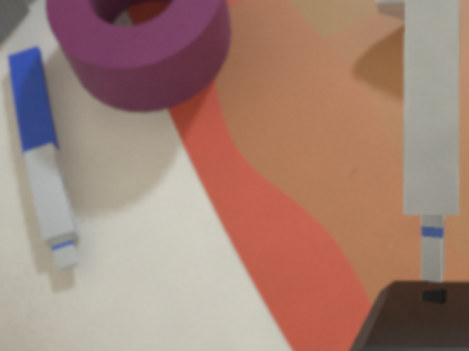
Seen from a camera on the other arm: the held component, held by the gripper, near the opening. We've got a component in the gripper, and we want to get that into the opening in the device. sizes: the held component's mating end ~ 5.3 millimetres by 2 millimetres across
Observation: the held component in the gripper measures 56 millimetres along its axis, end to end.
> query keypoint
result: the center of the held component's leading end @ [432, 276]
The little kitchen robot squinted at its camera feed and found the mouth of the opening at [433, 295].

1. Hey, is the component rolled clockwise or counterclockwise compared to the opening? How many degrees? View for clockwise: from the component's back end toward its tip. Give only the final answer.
0°
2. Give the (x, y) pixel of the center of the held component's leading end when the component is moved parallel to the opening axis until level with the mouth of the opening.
[433, 295]
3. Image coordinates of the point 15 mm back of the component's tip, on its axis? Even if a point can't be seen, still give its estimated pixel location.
[432, 120]
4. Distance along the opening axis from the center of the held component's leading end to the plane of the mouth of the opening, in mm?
2 mm
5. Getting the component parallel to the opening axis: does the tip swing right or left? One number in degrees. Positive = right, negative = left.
0
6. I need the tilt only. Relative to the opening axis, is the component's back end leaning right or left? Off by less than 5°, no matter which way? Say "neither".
neither
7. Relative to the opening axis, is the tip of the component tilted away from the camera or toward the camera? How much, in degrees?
0°
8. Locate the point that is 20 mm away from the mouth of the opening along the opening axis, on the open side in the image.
[433, 89]
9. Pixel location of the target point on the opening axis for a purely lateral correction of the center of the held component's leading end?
[433, 276]
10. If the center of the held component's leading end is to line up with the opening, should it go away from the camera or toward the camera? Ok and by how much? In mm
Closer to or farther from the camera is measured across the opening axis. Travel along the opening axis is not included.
0 mm
